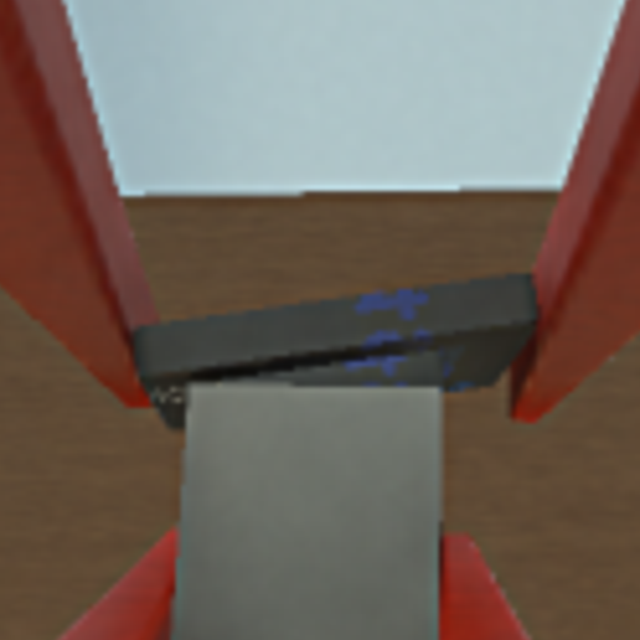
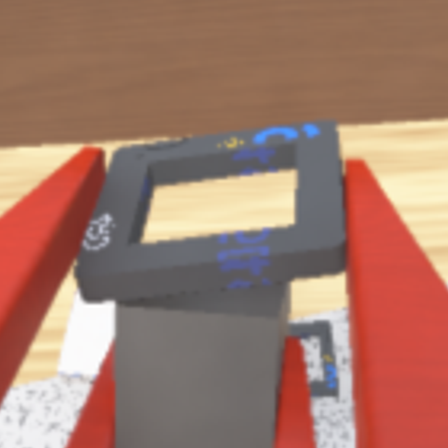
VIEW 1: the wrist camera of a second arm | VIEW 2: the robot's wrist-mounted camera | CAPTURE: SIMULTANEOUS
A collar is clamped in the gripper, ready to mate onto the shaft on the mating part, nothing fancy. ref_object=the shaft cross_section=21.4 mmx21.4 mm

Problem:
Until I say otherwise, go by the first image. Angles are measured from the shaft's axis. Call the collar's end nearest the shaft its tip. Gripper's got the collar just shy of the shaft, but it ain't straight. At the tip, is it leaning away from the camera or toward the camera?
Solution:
Away
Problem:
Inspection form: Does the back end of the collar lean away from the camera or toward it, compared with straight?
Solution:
The back end leans 13° toward the camera.
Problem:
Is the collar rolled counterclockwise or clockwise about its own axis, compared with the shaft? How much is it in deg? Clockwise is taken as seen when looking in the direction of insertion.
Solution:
4° counterclockwise
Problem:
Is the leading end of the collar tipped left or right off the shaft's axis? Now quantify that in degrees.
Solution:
11° right
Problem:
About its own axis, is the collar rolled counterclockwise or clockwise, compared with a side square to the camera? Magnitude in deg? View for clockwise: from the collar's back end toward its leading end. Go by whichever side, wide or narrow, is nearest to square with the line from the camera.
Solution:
3° counterclockwise
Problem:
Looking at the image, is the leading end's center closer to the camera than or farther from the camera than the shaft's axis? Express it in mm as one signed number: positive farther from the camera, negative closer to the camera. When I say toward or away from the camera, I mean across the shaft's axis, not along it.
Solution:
6.0
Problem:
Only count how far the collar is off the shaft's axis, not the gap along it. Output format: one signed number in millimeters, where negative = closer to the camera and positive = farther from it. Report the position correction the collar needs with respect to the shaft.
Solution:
-6.0
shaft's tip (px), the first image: (323, 429)
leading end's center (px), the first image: (337, 383)
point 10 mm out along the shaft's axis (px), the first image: (328, 327)
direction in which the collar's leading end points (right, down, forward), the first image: [0.15, 0.99, -0.08]
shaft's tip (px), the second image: (209, 279)
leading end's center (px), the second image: (222, 217)
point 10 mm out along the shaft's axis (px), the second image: (211, 210)
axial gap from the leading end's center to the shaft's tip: 6.9 mm
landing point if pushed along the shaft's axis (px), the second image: (221, 262)
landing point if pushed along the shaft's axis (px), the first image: (335, 451)
